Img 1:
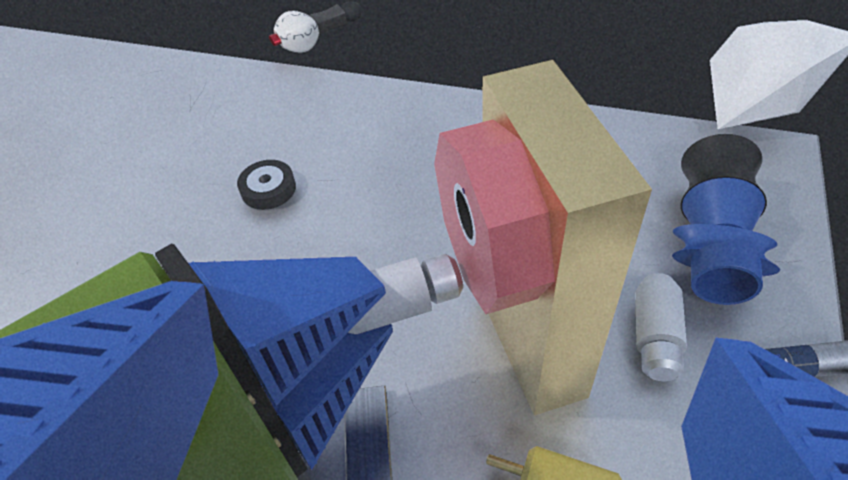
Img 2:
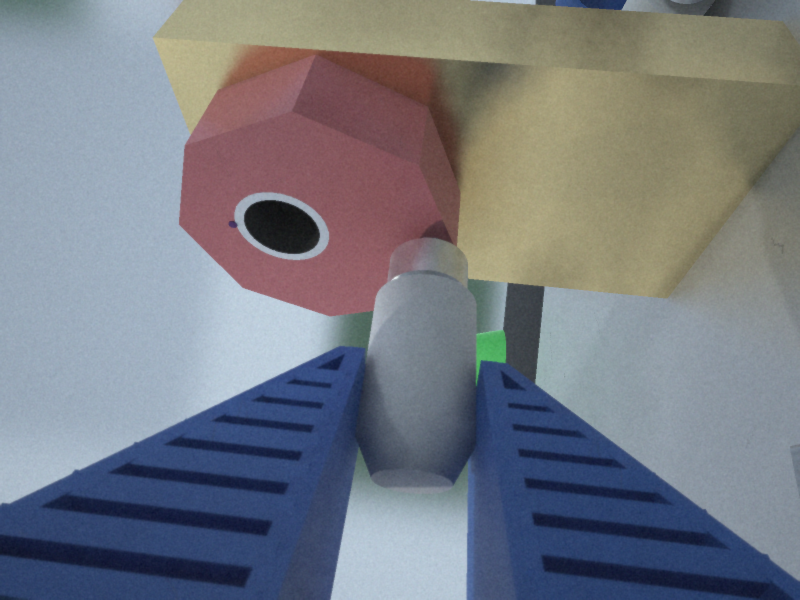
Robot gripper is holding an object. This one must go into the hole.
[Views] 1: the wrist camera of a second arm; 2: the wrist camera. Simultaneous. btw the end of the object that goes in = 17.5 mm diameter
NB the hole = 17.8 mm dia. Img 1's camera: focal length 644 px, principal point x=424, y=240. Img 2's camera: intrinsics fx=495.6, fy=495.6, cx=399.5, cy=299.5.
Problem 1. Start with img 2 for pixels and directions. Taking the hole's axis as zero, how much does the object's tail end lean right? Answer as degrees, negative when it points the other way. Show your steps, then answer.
Tip at x=429, y=255
50 mm back along its center line: x=412, y=479
If it were straight, that would be at x=404, y=478
The difference has a component of 7.4 px right
At about 5.8 px/mm, that's 7.4 / 5.8 = 1.3 mm
Its tail end leans asin(1.3 / 50) = 1° that way, so its tip points left
Final answer: 1

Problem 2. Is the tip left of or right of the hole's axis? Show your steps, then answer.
Tip at x=429, y=255, hole at x=282, y=228
Gap along the axis ≈ 2.4 mm
Pushed straight in, it lands at x=430, y=248
Its miss has a component of 148.8 px right
Scale that way ≈ 4.35 px/mm
Offset = 148.8 / 4.35 = 34.2 mm
Final answer: right
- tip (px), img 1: x=458, y=273
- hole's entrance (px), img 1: x=464, y=214
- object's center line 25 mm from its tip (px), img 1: x=395, y=292
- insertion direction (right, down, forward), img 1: [0.95, -0.26, 0.15]
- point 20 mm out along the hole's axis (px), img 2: x=257, y=297
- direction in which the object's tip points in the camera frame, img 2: [0.09, -0.81, 0.58]
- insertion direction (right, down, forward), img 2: [0.12, -0.80, 0.58]
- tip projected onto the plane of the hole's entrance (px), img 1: x=464, y=271

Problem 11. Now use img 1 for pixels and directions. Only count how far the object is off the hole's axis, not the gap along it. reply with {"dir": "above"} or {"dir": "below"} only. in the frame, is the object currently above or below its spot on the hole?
{"dir": "below"}
